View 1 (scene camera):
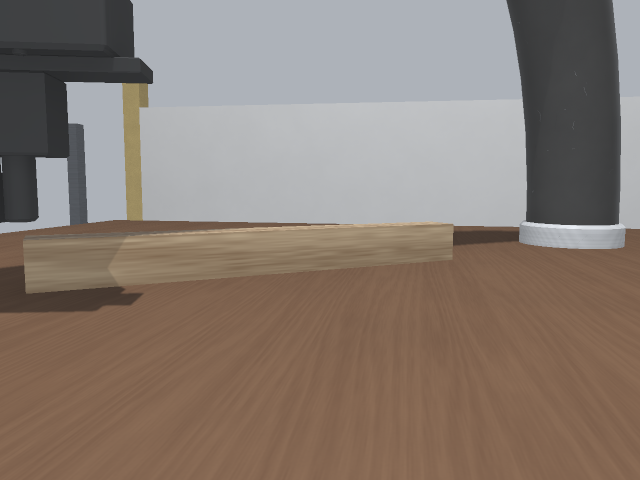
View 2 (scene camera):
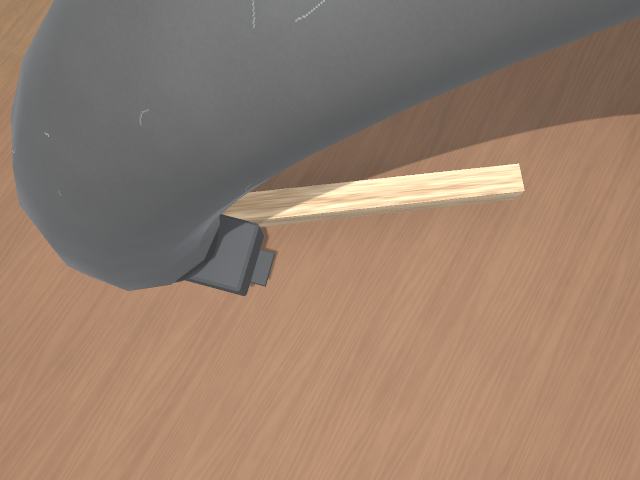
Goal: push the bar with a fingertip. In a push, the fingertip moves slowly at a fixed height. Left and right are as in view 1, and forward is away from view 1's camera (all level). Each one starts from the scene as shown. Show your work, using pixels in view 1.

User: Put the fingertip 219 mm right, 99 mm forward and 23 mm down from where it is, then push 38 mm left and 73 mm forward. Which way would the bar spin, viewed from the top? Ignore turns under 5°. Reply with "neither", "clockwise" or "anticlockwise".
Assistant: Center of mass: (272, 249)
Path: (460, 249) to (384, 237)
Looking along the push, its line passes 100 mm right of the center of mass.
Pushing on the right turns it counterclockwise.
Answer: anticlockwise

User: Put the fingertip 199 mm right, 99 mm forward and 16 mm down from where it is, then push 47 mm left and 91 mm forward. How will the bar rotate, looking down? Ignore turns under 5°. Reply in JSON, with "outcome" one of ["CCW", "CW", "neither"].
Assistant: Center of mass: (272, 249)
Path: (428, 237) to (345, 225)
Looking along the push, its line passes 82 mm right of the center of mass.
Pushing on the right turns it counterclockwise.
Answer: {"outcome": "CCW"}

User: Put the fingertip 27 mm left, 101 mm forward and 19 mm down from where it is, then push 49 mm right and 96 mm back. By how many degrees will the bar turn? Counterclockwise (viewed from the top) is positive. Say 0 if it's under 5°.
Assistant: Center of mass: (272, 249)
Path: (61, 240) to (64, 263)
Looking along the push, its line passes 118 mm right of the center of mass.
Pushing on the right turns it counterclockwise.
Answer: 24

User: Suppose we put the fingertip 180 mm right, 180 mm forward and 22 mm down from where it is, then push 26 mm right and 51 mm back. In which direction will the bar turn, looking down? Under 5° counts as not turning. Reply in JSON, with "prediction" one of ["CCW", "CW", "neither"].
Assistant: Center of mass: (272, 249)
Path: (381, 234) to (428, 242)
Looking along the push, its line passes 103 mm left of the center of mass.
Pushing on the left turns it clockwise.
Answer: {"prediction": "CW"}

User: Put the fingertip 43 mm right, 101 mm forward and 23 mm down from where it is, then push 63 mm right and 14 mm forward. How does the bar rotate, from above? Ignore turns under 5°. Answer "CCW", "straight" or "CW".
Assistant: Center of mass: (272, 249)
Path: (175, 247) to (279, 245)
Looking along the push, its line passes 9 mm left of the center of mass.
The fingertip meets that side 76° from head-on, so it slides along it, and the force ends up near the center of mass.
Answer: straight
